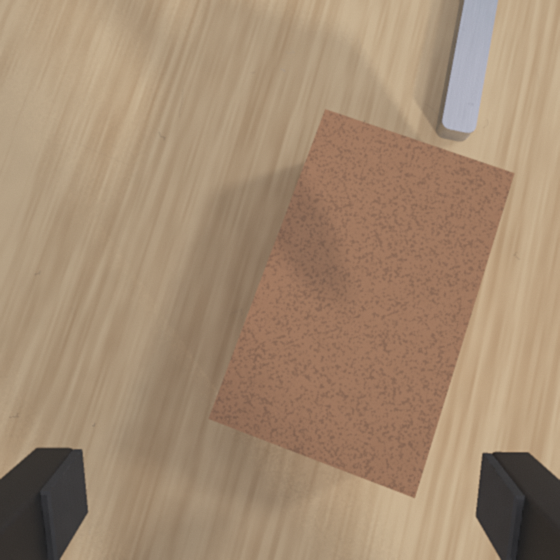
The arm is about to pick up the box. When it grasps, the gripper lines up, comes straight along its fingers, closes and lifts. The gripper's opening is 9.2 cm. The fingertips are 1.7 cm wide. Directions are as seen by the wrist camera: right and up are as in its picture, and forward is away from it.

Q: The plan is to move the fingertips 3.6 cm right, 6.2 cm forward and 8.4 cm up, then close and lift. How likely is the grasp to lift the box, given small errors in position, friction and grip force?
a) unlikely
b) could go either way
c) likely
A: c

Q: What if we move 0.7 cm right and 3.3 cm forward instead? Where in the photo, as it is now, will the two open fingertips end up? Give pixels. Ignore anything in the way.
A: (154, 432) and (453, 435)

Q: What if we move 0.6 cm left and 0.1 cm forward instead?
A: (62, 479) and (449, 483)
